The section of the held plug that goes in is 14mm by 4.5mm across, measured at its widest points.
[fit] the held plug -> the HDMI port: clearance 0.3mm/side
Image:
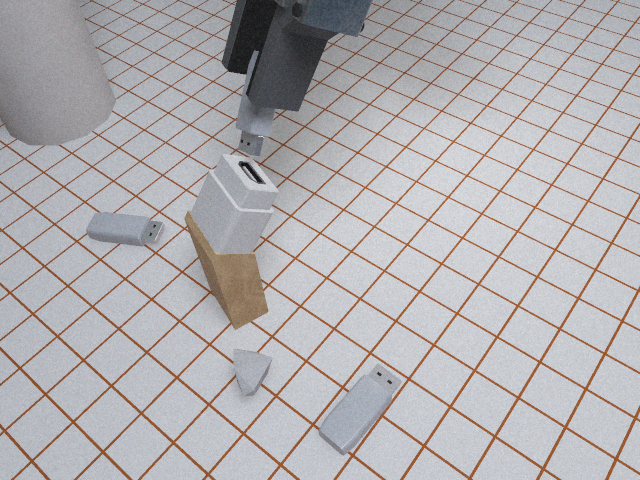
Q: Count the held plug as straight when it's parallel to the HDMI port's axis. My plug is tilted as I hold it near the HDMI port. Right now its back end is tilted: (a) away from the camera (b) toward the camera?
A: a

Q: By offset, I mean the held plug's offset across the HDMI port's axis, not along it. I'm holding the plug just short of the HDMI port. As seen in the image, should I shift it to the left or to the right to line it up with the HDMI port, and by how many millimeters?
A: To the right, 4.9 mm

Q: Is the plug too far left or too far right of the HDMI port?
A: left

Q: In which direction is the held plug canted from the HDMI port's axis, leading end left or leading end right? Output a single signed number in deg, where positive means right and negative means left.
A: 12.9

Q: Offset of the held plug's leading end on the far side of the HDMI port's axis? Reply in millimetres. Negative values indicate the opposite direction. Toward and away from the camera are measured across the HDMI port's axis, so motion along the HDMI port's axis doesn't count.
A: 9.5

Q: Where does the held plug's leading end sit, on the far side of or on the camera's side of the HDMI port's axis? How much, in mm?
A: far side, 9.5 mm

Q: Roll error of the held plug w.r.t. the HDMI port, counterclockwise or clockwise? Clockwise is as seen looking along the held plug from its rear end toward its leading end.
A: clockwise

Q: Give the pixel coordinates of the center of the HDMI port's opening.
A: (250, 172)

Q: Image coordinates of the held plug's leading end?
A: (247, 152)

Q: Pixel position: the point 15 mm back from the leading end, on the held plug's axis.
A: (254, 119)

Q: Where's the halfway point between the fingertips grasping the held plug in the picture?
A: (258, 86)

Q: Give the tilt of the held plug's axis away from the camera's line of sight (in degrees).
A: 83.2 deg

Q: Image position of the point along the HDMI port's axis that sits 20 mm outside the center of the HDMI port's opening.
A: (269, 133)

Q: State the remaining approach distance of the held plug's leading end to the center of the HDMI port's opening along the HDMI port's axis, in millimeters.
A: 3.6 mm

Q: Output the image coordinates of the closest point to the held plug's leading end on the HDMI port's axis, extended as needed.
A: (253, 165)

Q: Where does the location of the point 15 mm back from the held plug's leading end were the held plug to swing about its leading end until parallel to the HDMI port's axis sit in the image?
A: (261, 123)
